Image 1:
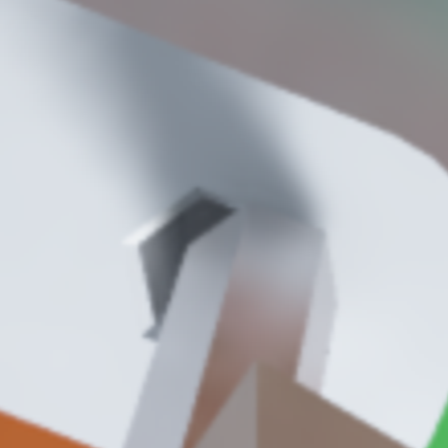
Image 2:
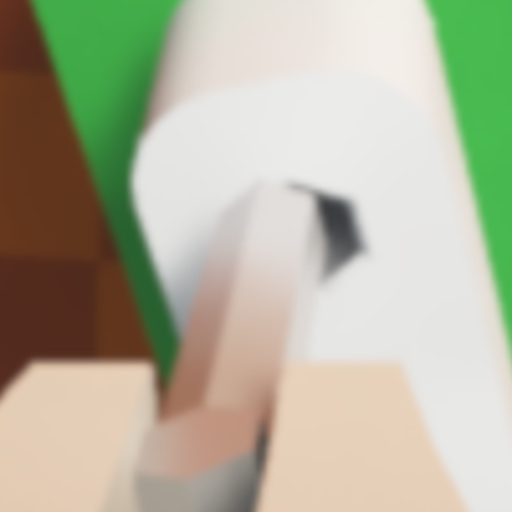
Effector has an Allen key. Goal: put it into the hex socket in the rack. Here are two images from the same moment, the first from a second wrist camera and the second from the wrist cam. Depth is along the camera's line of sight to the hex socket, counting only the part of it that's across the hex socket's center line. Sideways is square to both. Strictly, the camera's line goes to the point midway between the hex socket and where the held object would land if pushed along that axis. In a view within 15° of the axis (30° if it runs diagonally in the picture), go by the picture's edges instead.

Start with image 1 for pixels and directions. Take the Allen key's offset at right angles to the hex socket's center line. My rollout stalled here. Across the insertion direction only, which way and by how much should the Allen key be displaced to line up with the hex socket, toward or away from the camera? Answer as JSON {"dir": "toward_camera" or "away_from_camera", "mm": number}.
{"dir": "away_from_camera", "mm": 2}

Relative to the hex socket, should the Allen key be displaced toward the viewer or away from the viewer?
Away from the viewer

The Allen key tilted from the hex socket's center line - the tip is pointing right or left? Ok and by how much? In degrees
left, 5°
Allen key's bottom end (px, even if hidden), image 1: (264, 271)
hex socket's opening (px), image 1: (216, 281)
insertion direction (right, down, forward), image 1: [0.06, -0.38, 0.92]
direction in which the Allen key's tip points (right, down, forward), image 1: [-0.04, -0.39, 0.92]
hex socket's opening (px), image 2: (304, 241)
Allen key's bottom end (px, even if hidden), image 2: (273, 225)
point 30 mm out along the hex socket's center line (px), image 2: (291, 485)
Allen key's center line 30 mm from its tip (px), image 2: (227, 433)
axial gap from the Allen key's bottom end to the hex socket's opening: 0 mm
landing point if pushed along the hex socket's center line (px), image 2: (274, 222)
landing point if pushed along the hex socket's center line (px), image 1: (266, 268)
